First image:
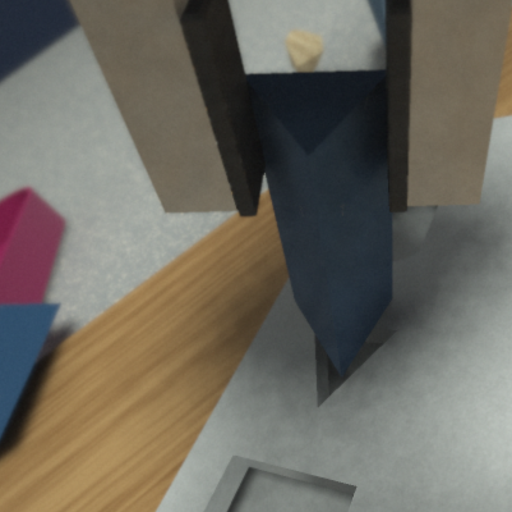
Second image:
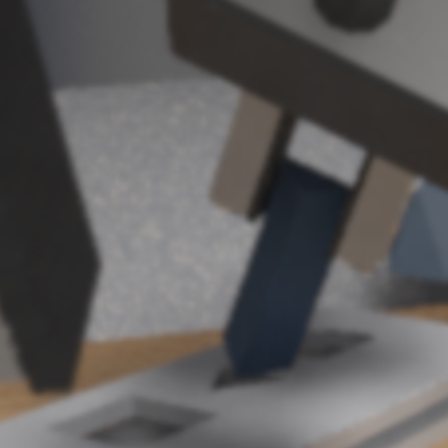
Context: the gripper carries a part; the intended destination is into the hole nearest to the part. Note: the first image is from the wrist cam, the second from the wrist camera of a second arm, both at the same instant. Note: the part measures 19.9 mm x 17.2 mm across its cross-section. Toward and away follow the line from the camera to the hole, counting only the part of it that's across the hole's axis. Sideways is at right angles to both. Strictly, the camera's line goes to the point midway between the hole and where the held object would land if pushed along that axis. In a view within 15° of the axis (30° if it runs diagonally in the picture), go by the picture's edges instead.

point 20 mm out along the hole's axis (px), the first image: (289, 288)
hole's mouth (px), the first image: (342, 352)
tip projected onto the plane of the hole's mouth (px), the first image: (350, 334)
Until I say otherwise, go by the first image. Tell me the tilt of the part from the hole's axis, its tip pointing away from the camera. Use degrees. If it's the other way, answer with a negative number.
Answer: 19
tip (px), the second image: (249, 361)
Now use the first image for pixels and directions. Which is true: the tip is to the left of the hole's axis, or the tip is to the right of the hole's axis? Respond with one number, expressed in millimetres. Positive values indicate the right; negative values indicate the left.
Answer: 4
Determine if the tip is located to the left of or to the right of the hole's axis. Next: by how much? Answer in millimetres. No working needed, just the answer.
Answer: right, 4 mm
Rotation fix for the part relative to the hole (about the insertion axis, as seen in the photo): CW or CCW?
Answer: CW
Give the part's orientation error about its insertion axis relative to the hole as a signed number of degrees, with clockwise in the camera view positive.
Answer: -22°
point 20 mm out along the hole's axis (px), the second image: (234, 300)
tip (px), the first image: (343, 324)
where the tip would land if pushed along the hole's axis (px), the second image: (250, 374)
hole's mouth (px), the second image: (239, 379)
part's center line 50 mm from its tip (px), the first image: (315, 109)
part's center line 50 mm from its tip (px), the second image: (314, 185)
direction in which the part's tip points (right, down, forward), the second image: [-0.38, 0.79, 0.49]
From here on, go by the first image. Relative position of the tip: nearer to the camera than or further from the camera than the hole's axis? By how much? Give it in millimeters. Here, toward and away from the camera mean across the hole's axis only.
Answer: further, 3 mm
